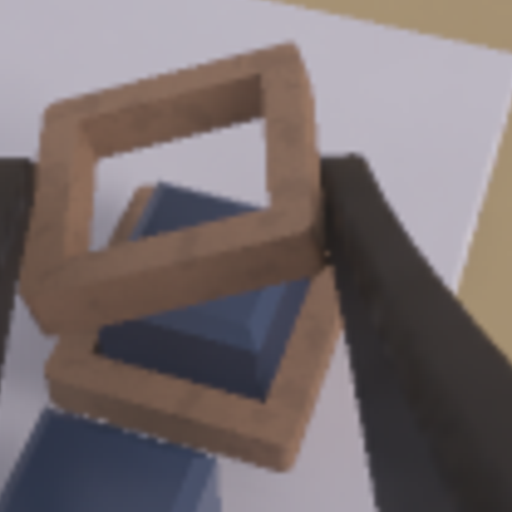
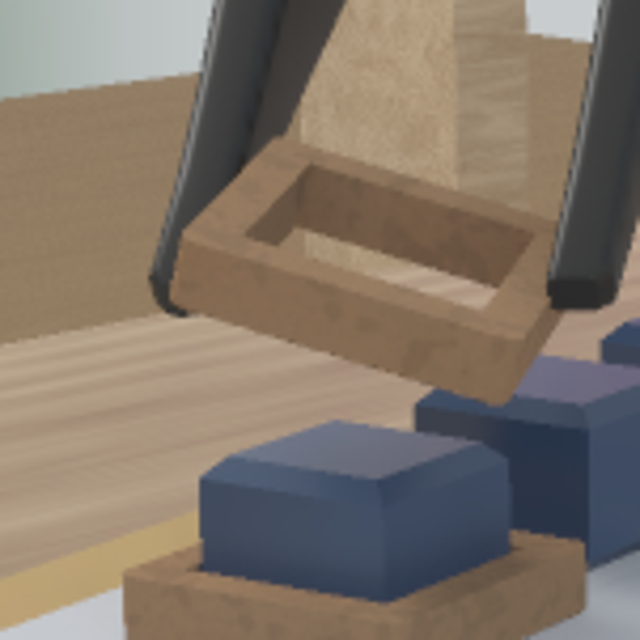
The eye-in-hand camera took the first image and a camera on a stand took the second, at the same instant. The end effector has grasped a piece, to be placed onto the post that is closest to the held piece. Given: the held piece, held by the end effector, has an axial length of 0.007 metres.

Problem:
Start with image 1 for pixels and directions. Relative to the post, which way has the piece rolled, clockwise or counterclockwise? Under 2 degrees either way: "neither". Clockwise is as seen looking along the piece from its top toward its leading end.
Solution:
counterclockwise

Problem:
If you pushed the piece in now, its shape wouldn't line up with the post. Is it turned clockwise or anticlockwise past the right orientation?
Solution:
It's turned anticlockwise past it.

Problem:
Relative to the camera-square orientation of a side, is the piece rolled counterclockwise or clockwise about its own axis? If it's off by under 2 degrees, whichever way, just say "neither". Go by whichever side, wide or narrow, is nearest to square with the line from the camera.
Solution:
clockwise

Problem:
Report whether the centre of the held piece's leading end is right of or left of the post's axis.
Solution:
left

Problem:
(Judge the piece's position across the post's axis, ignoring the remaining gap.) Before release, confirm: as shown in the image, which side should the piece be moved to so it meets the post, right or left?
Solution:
Right

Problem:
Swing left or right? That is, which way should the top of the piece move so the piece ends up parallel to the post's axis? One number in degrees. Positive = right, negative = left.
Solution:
15.1

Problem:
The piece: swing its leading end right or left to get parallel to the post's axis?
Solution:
left

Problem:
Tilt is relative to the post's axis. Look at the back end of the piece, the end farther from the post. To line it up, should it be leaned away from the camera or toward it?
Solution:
Toward it

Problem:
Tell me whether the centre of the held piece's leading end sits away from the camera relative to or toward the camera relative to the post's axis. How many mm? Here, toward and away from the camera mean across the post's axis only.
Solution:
toward, 4 mm

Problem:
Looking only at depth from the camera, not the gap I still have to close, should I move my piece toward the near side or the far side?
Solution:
Toward the far side.

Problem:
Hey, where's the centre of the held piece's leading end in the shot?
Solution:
[185, 203]

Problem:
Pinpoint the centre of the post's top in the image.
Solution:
[205, 251]

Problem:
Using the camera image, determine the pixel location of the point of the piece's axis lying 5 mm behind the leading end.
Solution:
[171, 172]

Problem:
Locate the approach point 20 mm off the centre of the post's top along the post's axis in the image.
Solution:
[197, 143]

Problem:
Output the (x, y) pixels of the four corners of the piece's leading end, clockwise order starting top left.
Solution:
[64, 144], [312, 80], [330, 274], [40, 343]

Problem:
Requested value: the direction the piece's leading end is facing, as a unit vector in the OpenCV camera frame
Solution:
[0.28, 0.78, 0.56]

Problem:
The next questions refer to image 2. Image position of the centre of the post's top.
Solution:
[355, 448]

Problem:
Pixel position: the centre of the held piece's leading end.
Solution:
[378, 299]

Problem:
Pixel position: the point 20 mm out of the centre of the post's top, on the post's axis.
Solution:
[350, 242]

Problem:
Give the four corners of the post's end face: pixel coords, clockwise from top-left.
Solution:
[227, 455], [334, 419], [480, 441], [376, 479]

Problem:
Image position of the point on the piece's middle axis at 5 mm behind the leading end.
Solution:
[389, 252]

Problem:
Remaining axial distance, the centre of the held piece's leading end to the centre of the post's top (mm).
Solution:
14 mm

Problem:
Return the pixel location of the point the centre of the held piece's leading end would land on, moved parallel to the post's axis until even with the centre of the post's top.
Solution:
[382, 440]

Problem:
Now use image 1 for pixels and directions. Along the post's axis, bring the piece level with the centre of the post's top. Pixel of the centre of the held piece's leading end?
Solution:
[191, 276]
